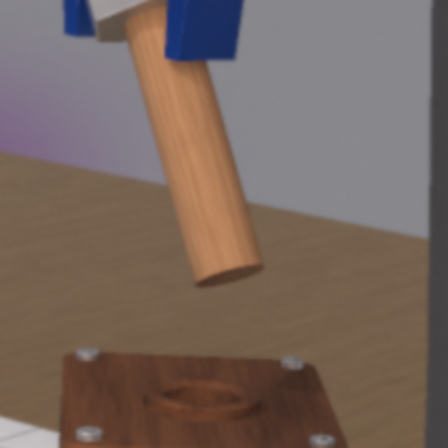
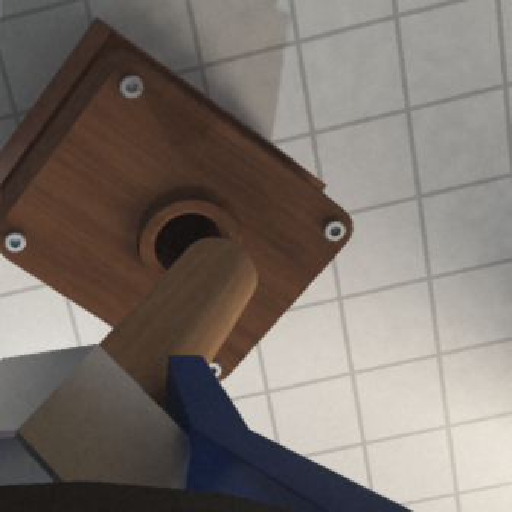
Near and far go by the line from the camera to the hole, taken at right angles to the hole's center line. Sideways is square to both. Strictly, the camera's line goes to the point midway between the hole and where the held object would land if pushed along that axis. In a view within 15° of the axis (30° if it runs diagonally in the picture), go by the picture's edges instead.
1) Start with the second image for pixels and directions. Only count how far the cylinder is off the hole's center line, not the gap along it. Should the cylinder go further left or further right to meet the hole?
left
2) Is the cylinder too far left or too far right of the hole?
right
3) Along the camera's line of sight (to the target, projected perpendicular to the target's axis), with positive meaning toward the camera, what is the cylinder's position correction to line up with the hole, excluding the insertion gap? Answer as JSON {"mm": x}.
{"mm": -4.9}
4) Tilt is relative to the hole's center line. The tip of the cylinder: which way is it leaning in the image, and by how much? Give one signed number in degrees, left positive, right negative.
-26°
